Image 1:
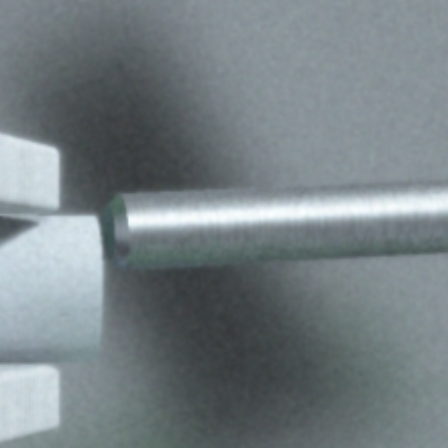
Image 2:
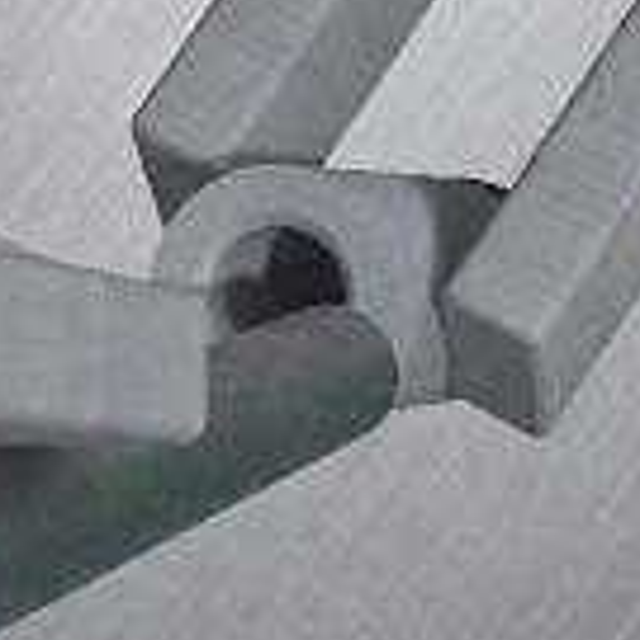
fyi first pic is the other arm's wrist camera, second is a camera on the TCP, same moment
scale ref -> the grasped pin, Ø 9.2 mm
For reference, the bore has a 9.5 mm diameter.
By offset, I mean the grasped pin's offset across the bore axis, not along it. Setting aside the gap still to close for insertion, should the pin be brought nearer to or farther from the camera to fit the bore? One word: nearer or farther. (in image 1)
nearer

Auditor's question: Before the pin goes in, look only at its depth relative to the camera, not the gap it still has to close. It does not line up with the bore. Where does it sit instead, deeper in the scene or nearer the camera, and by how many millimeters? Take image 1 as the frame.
Deeper in the scene, 2 mm

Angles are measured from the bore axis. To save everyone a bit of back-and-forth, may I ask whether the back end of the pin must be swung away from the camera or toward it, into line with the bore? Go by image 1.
Toward

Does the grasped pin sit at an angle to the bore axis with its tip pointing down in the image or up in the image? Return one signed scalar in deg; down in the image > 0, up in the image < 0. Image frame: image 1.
3
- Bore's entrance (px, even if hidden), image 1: (93, 289)
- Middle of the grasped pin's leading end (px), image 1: (109, 232)
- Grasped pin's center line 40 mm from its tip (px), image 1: (426, 217)
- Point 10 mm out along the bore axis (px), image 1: (177, 289)
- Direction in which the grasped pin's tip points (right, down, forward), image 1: [-0.99, 0.05, -0.13]
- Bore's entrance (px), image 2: (271, 296)
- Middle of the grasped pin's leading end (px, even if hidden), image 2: (335, 371)
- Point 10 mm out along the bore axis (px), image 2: (220, 298)
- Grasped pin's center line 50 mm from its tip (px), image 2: (42, 507)
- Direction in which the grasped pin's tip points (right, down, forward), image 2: [0.41, -0.19, 0.89]
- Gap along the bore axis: 2 mm
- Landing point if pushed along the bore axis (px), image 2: (345, 370)
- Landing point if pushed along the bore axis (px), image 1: (91, 232)

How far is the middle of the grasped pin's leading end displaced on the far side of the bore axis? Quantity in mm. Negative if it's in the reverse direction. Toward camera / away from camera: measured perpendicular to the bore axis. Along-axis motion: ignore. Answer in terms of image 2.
-5

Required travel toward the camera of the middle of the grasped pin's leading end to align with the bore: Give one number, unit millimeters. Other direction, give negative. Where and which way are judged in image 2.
-5
